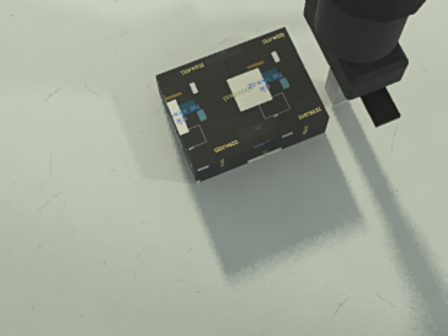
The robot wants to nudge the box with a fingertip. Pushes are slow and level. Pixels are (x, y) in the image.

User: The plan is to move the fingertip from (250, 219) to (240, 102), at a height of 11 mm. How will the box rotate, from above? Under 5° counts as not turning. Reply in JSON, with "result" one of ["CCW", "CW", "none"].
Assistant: {"result": "none"}
